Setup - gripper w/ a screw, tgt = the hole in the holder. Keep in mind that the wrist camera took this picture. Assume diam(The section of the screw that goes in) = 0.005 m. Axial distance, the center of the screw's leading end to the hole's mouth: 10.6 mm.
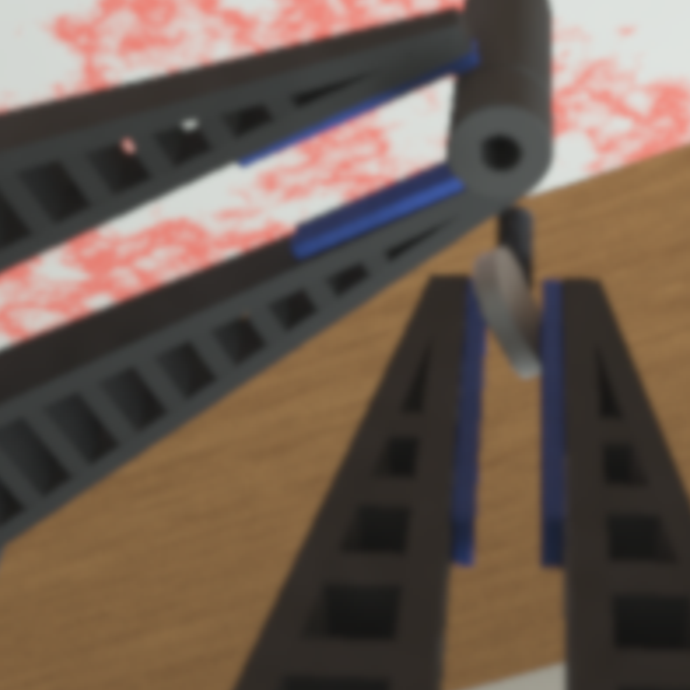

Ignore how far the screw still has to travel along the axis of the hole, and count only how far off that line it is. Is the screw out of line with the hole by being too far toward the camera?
No
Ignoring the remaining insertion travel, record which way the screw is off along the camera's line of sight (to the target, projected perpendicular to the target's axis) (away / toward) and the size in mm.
Away, 3 mm
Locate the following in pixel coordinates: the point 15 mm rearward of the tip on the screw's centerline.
(513, 292)
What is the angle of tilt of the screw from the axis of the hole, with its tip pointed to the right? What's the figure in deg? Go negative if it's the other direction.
0
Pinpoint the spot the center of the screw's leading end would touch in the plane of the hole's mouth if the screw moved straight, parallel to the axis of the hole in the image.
(516, 174)
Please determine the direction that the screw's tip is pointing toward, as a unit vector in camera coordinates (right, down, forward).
[0.03, -0.53, 0.85]
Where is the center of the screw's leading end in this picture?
(515, 220)
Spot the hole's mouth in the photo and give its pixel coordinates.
(499, 153)
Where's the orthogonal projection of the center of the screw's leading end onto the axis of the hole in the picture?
(497, 198)
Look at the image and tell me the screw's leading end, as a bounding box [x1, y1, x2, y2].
[496, 204, 534, 235]
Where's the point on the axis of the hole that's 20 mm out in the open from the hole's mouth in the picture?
(495, 241)
